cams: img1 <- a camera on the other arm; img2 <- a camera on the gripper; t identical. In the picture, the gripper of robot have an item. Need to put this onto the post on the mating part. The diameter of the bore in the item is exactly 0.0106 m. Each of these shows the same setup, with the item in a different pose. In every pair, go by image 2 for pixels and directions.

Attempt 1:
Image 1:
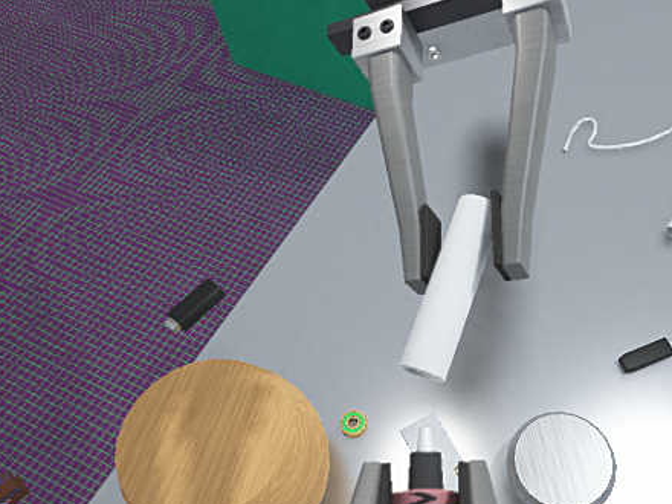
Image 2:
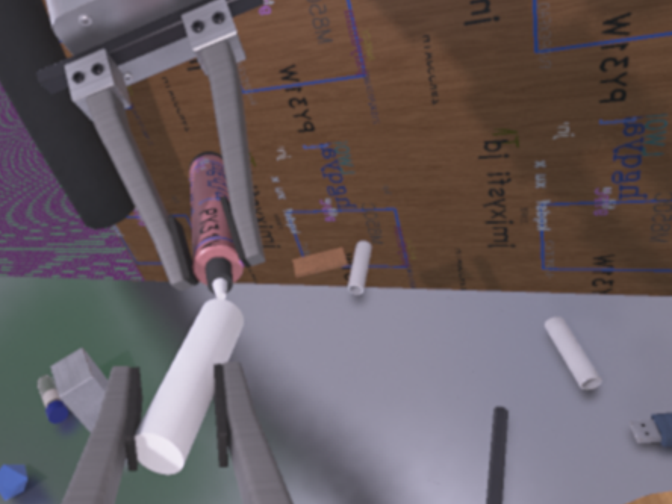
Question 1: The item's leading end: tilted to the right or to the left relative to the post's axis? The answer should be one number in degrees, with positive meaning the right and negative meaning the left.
21

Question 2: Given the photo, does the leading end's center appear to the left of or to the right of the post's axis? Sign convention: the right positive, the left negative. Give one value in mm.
-0.1

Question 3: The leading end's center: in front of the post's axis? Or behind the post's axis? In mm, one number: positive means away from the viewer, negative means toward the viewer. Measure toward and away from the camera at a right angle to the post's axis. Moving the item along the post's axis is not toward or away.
-3.1

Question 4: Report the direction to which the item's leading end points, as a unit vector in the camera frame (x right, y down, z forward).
[0.33, -0.48, 0.81]

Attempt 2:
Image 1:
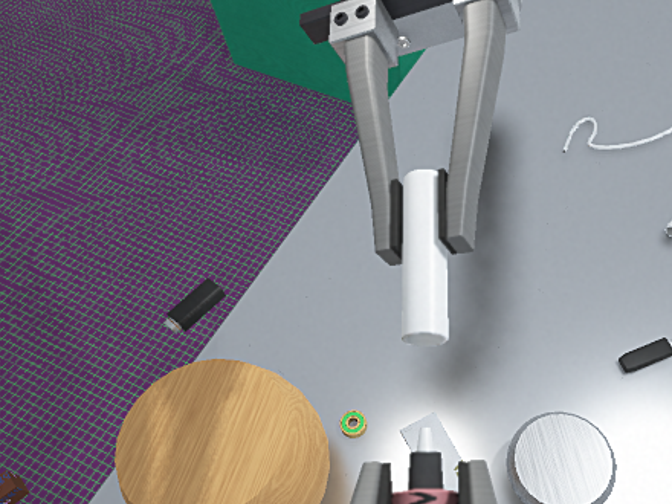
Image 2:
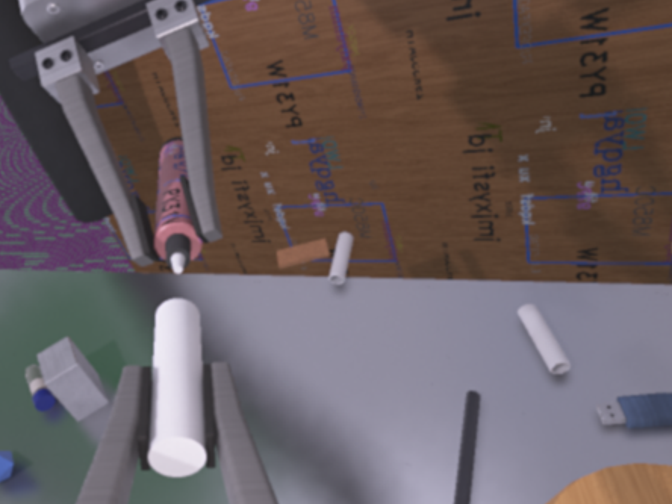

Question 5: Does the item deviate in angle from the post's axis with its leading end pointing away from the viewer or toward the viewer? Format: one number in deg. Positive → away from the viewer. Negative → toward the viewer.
0

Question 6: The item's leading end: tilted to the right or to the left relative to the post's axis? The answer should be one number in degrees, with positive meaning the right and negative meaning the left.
0

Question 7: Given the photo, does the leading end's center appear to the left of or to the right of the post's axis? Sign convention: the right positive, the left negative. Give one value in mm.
0.0

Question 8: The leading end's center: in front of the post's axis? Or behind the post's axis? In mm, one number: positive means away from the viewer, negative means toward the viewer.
0.0

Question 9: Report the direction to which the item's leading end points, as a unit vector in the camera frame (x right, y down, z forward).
[-0.02, -0.48, 0.88]

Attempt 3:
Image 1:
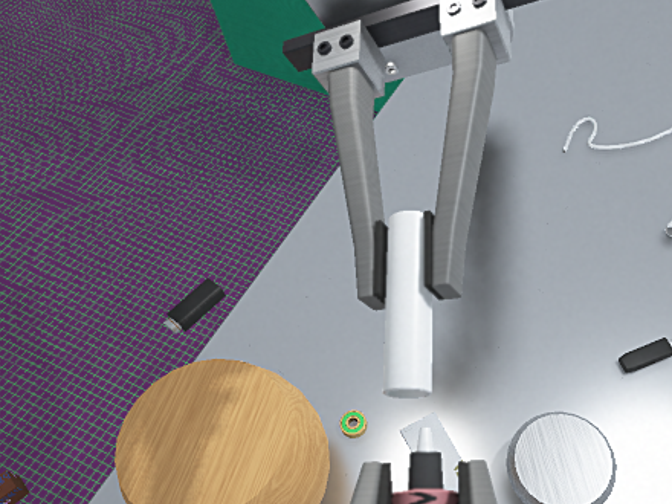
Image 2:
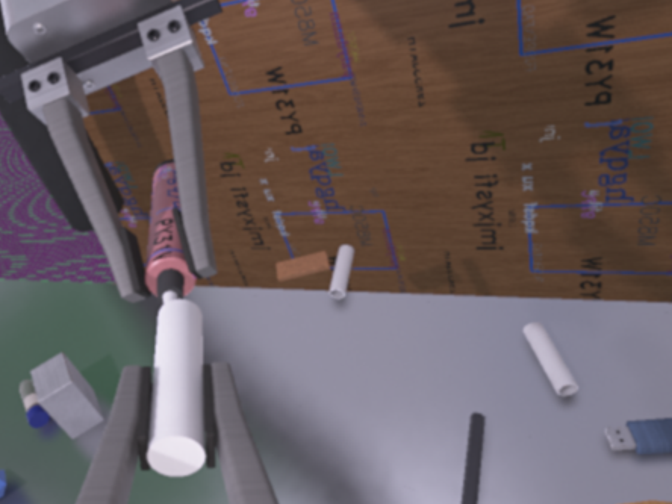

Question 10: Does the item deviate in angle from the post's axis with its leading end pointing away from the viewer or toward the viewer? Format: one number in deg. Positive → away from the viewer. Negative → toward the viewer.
1

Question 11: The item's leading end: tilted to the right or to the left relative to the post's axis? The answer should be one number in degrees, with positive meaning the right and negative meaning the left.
1

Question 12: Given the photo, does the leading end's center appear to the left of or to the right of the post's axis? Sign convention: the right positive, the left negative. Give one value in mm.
3.2

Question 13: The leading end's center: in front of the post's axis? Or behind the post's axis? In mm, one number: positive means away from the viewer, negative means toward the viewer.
-4.2

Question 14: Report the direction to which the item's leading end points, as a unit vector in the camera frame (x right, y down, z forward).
[0.00, -0.47, 0.88]
